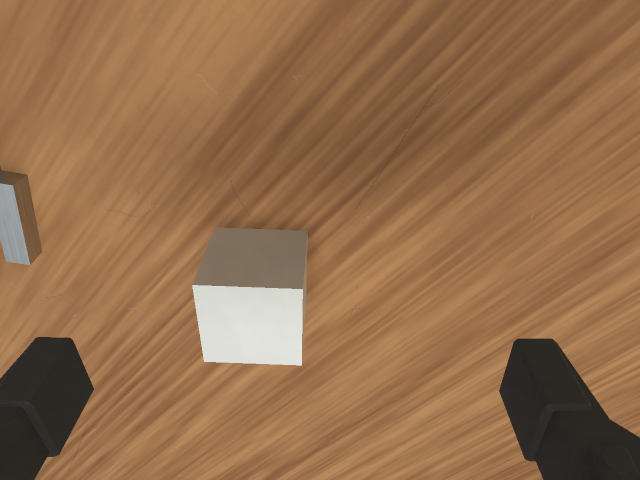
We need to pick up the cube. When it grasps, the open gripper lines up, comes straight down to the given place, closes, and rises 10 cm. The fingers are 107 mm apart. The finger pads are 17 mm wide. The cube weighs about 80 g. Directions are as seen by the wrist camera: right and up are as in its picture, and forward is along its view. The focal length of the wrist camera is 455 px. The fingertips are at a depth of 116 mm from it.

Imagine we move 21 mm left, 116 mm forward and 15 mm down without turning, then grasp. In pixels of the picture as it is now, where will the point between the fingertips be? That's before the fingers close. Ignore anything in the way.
(264, 332)

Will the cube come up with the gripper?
Yes
